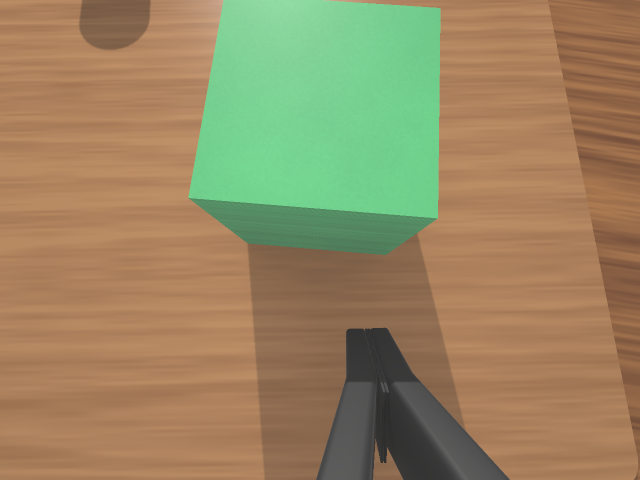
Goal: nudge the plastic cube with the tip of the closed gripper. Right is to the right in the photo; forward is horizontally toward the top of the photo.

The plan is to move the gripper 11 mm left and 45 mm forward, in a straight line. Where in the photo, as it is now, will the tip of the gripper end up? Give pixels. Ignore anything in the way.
[335, 231]

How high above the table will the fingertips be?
12 mm

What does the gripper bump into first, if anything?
The plastic cube

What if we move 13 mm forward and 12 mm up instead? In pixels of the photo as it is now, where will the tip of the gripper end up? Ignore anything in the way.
[371, 321]

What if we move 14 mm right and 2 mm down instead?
[404, 355]
